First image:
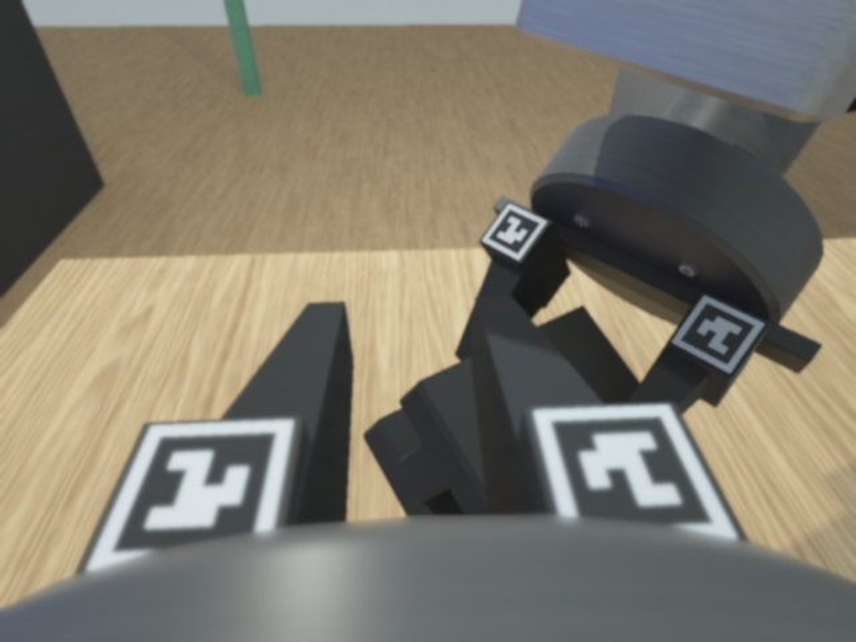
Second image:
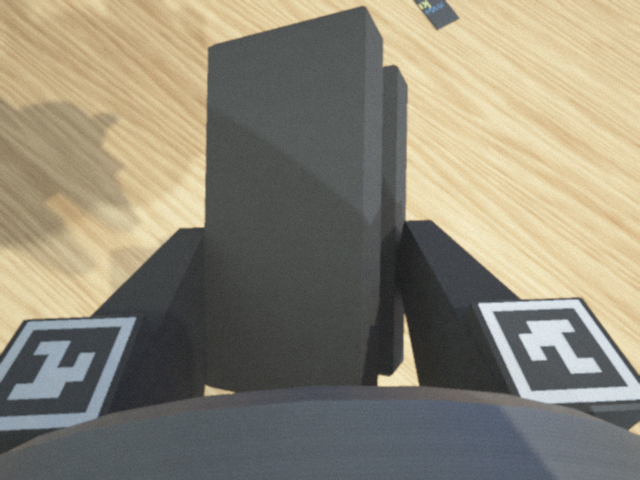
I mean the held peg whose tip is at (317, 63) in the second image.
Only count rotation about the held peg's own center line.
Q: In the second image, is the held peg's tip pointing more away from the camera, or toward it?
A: away
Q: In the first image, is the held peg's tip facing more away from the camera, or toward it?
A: toward
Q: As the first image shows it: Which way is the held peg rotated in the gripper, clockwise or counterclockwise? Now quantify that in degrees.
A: 27° clockwise
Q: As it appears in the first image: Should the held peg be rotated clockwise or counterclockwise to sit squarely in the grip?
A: counterclockwise
